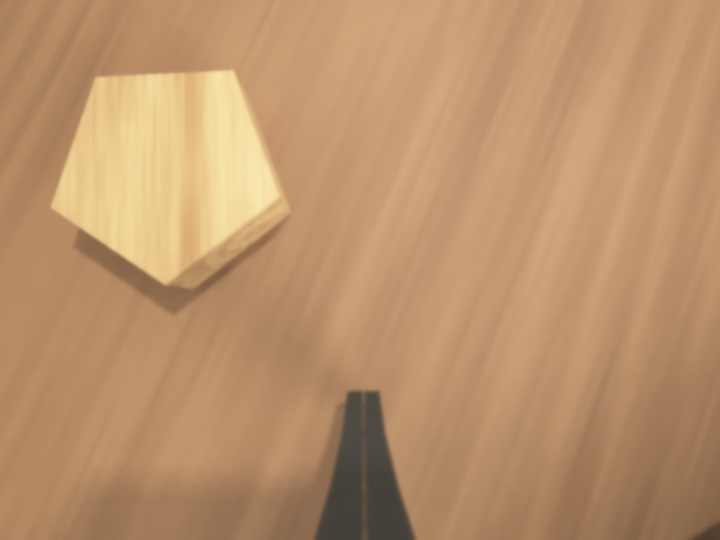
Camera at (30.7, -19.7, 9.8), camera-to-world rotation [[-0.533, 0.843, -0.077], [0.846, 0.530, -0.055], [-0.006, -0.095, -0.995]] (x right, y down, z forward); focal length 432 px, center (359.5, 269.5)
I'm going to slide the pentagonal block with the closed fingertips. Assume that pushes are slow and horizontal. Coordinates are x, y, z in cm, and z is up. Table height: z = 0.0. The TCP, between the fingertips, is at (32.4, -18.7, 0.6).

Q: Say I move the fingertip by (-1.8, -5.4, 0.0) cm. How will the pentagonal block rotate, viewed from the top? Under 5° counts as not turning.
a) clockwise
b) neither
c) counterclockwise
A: b
